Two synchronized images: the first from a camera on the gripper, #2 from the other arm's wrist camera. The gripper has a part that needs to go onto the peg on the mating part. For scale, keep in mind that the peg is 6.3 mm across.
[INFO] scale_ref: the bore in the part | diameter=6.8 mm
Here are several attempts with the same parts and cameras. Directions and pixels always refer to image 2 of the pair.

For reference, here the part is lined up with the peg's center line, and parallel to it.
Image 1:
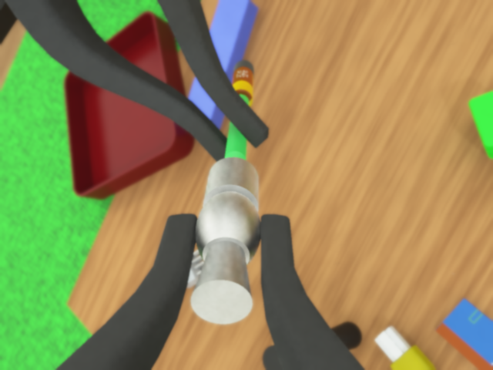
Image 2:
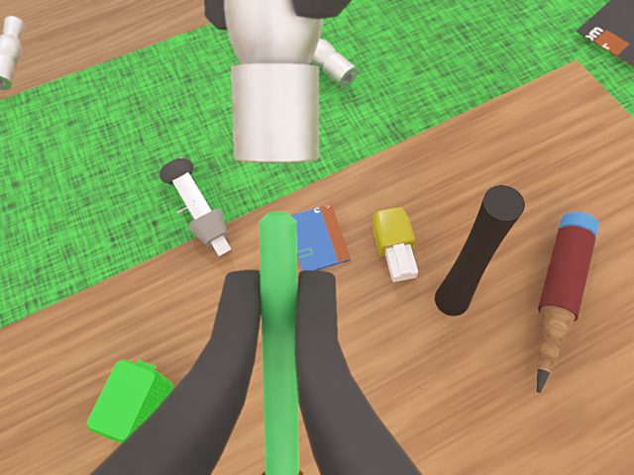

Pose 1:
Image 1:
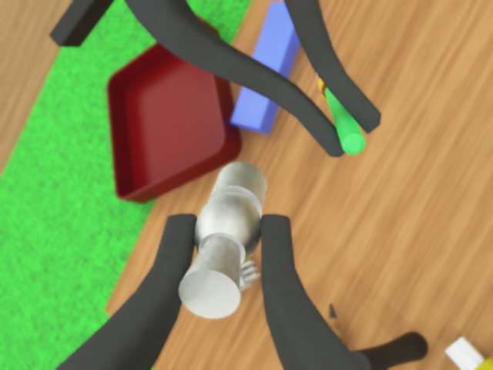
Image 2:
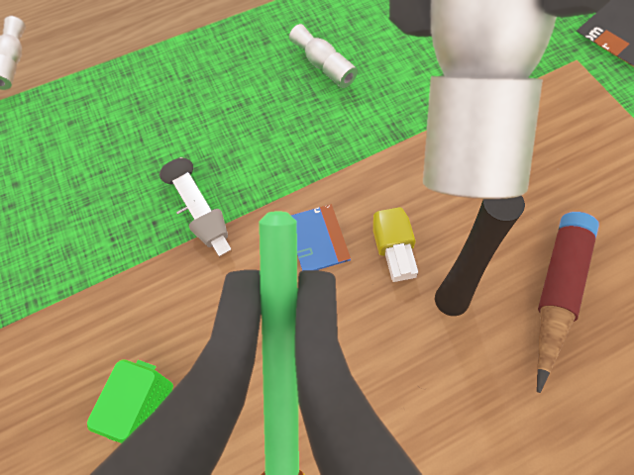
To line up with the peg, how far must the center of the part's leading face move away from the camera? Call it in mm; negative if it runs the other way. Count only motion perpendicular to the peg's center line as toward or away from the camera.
+13
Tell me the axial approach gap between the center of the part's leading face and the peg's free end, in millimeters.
7

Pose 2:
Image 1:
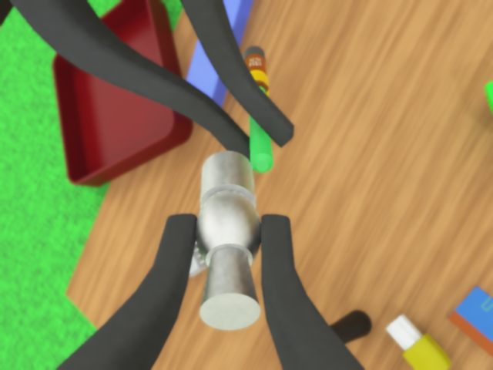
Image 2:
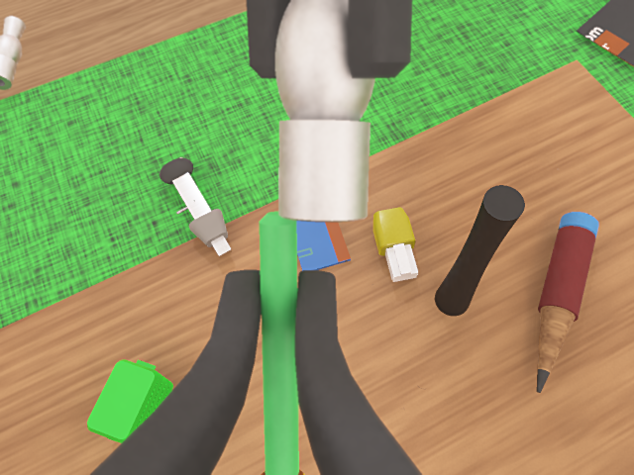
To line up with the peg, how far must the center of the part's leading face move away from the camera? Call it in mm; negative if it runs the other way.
+6
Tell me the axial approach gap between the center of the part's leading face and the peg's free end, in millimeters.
1
